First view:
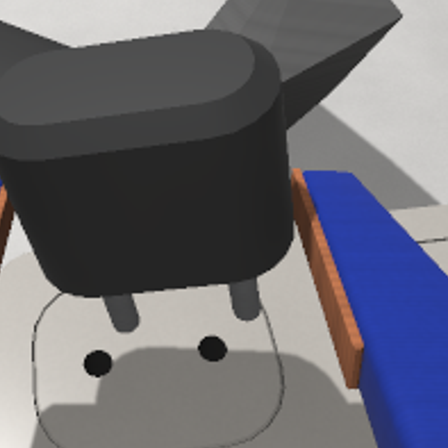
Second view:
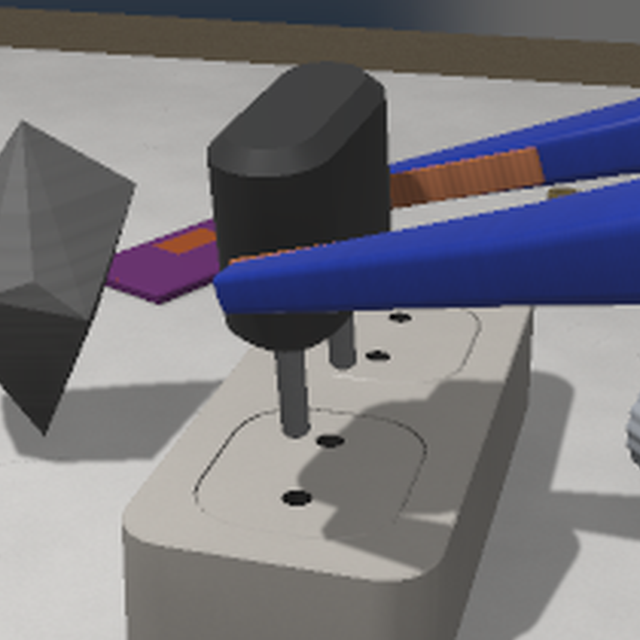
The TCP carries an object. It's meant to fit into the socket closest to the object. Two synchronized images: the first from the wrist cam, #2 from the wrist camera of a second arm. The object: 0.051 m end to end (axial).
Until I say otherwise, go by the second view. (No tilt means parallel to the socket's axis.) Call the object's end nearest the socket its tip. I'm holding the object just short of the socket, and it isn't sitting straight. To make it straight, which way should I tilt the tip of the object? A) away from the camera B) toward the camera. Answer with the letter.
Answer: B
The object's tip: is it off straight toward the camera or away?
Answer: Away, by 10°.
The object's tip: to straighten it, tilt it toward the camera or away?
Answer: Toward, by 10°.
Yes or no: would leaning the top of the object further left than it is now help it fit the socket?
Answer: no
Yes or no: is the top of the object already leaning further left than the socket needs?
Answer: yes
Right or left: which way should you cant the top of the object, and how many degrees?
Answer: Right, 4 degrees
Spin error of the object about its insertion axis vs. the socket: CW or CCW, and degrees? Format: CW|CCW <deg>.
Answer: CW 8
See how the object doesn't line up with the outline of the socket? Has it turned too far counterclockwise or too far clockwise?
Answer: clockwise
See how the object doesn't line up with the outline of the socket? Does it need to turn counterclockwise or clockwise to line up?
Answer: counterclockwise
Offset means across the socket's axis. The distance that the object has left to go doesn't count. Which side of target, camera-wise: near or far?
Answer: Far.
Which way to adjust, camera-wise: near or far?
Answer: Near.
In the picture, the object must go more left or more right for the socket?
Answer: More left
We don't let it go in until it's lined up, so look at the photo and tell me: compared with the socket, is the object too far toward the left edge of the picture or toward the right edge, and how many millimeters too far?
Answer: Toward the right edge, 1 mm
